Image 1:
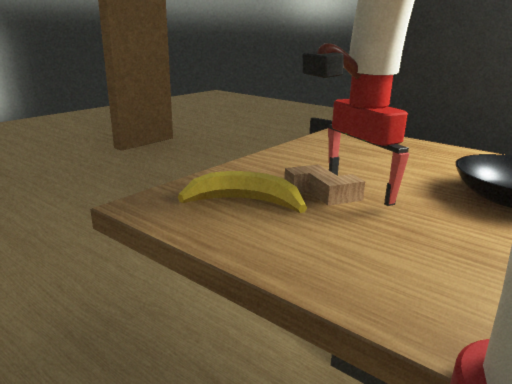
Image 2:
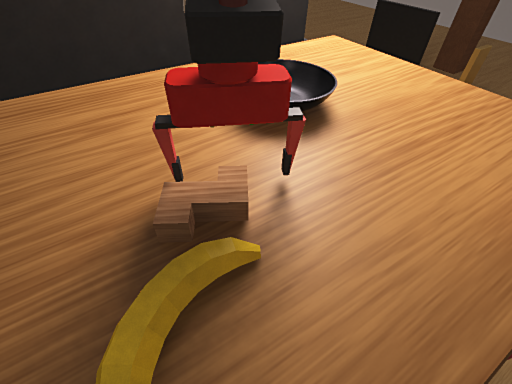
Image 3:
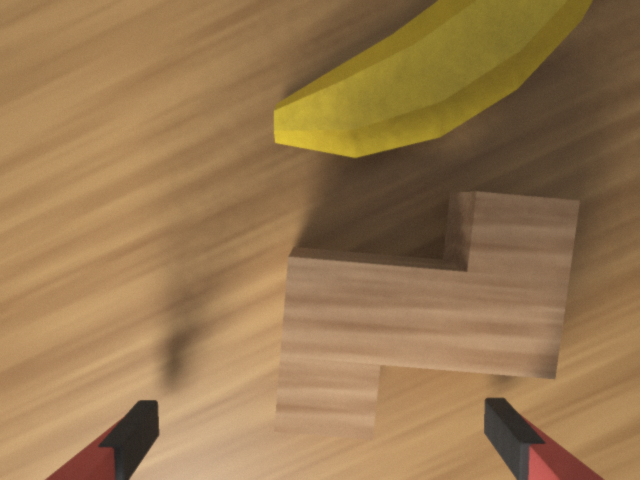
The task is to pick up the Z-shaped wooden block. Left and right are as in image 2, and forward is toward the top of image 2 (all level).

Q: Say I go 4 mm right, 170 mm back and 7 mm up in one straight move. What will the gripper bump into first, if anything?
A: The Z-shaped wooden block
